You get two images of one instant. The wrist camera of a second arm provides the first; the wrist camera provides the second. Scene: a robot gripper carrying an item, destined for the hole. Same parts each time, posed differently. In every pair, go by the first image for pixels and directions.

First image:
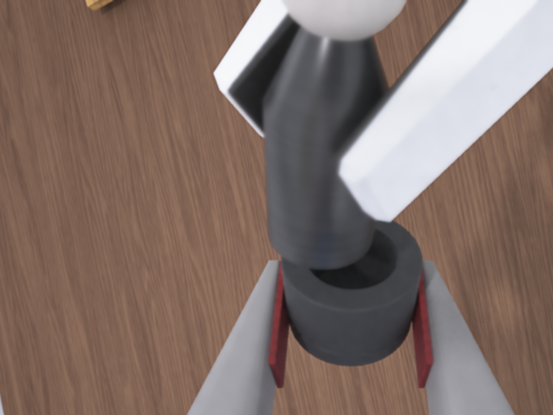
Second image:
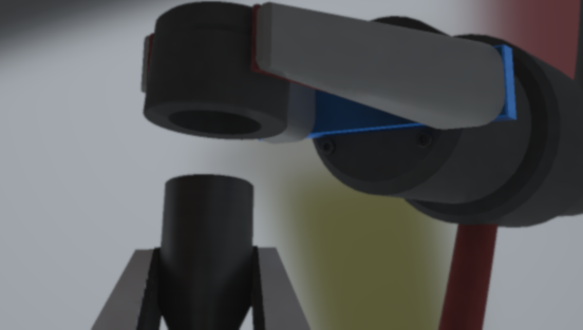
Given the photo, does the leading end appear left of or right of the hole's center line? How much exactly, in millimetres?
left, 6.9 mm
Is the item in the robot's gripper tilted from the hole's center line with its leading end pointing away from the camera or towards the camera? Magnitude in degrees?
towards, 0.4°
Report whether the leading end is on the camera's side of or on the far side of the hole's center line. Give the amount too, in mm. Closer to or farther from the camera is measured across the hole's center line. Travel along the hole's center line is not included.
camera's side, 6.6 mm
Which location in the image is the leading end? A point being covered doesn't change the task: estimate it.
(320, 233)
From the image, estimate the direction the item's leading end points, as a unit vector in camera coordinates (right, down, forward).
[-0.11, 0.69, 0.72]
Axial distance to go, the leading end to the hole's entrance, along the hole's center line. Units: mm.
12.8 mm

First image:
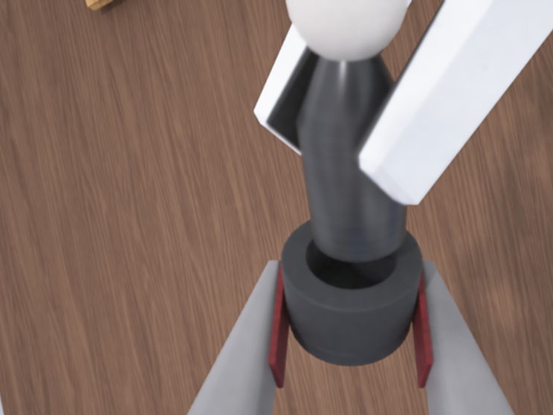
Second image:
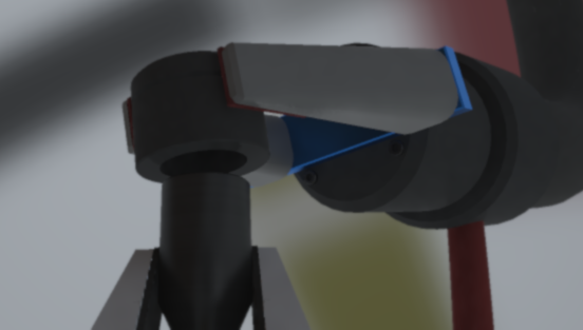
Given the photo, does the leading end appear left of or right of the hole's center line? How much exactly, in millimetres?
right, 1.5 mm
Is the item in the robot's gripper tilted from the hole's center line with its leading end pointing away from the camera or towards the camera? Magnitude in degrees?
towards, 4.2°
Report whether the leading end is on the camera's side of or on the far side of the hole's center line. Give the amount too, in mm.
far side, 1.5 mm
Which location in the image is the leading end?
(359, 232)
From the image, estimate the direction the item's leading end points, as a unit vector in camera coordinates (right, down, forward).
[0.05, 0.74, 0.68]
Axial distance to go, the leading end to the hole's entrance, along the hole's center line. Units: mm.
5.6 mm

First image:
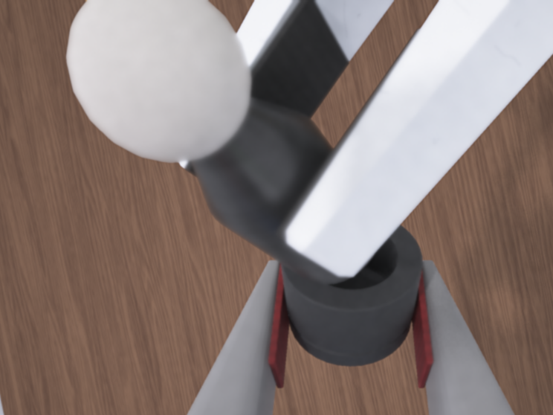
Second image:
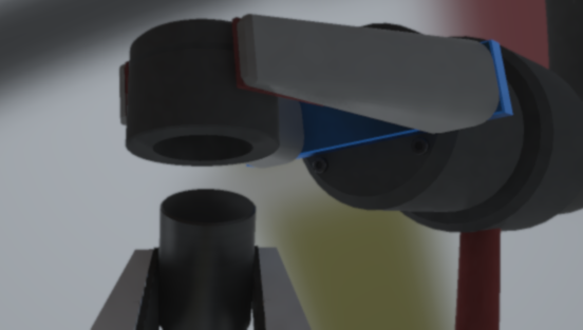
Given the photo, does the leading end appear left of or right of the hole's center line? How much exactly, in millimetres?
left, 4.1 mm
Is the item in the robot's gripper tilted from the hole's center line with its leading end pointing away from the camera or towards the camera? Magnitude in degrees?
away, 22.3°
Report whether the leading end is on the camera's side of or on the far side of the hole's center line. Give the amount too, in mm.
camera's side, 5.6 mm
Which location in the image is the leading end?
(333, 236)
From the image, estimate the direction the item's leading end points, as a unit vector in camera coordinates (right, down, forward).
[0.38, 0.33, 0.86]
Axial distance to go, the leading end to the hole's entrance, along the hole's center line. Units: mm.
10.9 mm
